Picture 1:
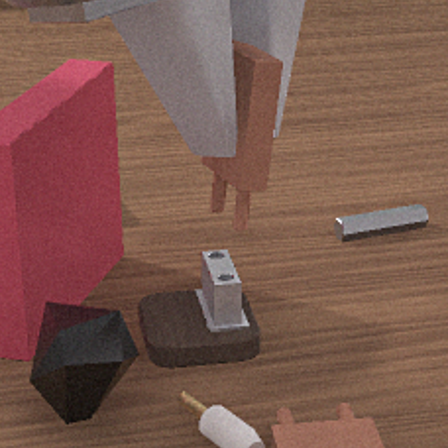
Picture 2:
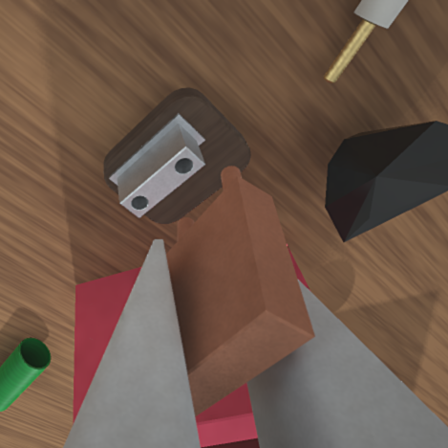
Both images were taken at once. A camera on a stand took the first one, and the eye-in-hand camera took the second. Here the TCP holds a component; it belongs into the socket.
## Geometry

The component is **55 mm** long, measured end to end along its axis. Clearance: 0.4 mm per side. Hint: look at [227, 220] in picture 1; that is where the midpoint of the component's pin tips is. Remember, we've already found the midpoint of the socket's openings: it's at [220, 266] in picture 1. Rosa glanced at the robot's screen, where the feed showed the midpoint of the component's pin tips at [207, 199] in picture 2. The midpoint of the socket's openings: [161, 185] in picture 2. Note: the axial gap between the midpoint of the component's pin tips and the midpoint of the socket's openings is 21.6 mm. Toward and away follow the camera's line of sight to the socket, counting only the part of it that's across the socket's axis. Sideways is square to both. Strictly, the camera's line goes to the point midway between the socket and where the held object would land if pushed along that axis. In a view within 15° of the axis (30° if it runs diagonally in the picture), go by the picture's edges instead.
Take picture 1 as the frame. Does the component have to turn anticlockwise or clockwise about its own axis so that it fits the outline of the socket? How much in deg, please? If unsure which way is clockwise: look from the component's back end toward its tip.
14° clockwise
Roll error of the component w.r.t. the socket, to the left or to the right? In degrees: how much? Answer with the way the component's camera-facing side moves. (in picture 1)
14° right
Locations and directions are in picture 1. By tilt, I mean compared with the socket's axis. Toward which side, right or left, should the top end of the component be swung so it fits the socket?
left
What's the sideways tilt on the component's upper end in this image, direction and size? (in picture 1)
Right, 8°
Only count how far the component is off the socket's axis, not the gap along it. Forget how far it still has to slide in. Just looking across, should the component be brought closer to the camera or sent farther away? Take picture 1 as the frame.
farther away
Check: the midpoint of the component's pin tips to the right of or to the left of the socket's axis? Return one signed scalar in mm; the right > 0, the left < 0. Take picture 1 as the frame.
2.7
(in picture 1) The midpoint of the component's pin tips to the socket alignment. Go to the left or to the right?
left
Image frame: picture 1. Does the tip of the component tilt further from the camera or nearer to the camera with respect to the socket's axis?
nearer
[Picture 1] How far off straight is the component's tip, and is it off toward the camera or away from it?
5°, toward the camera
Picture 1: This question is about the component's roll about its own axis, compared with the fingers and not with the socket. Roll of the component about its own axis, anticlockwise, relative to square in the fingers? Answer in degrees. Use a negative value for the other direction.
-28
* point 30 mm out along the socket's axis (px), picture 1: [218, 181]
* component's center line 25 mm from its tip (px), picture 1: [237, 144]
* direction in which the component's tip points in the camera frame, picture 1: [-0.13, 0.92, 0.36]
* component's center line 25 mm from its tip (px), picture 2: [213, 260]
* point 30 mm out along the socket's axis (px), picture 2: [175, 249]
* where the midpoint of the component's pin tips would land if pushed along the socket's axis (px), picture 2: [192, 156]
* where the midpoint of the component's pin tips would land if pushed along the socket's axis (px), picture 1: [229, 281]
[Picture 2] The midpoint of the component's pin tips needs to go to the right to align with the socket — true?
no
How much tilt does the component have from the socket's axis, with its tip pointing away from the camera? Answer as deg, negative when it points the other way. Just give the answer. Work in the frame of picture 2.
6
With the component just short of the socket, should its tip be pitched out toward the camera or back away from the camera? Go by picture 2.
Out toward the camera
